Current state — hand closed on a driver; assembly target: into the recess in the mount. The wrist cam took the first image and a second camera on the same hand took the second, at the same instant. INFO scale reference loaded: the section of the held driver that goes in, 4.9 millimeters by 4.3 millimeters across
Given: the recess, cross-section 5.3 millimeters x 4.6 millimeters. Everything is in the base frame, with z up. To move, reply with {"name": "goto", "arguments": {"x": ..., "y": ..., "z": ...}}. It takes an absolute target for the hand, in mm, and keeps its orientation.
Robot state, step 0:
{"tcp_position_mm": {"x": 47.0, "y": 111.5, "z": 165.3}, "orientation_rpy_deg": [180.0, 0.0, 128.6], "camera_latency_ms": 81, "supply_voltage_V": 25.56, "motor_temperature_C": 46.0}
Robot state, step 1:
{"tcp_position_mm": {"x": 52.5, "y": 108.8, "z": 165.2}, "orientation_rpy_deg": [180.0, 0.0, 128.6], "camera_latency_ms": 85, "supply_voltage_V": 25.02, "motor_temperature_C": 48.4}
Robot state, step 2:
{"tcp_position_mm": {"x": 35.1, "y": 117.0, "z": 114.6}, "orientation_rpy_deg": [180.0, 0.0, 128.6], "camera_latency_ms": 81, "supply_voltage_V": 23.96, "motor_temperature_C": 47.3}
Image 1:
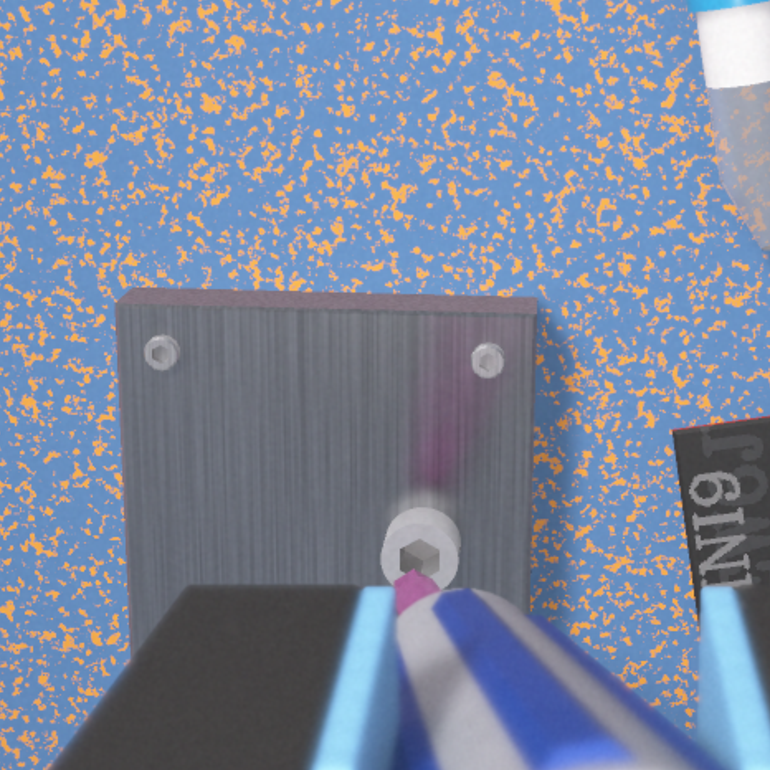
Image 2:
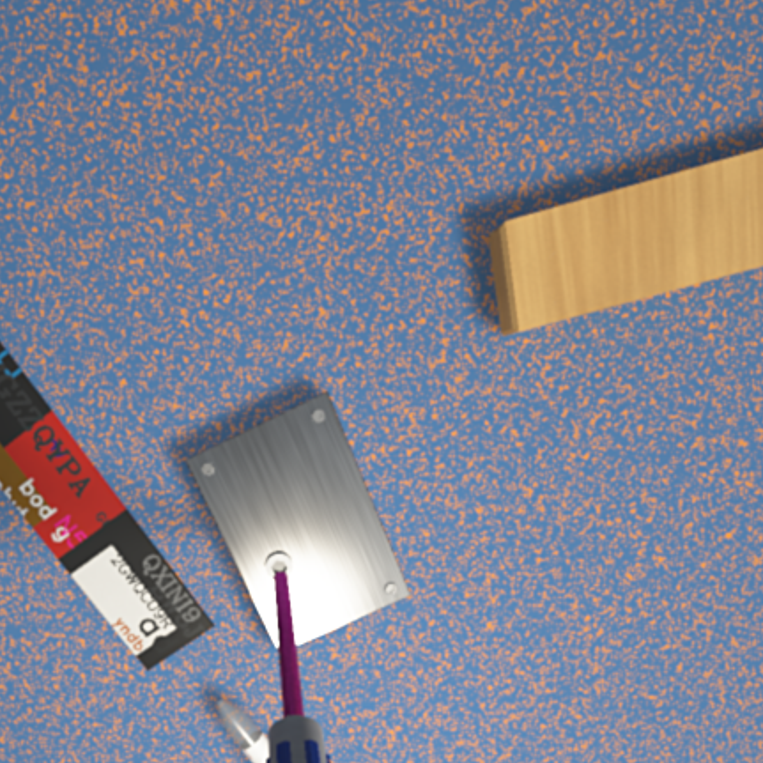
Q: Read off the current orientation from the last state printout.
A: [180.0, 0.0, 128.6]
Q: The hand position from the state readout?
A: {"x": 35.1, "y": 117.0, "z": 114.6}
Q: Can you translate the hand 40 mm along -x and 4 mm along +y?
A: {"name": "goto", "arguments": {"x": -4.9, "y": 121.0, "z": 114.6}}
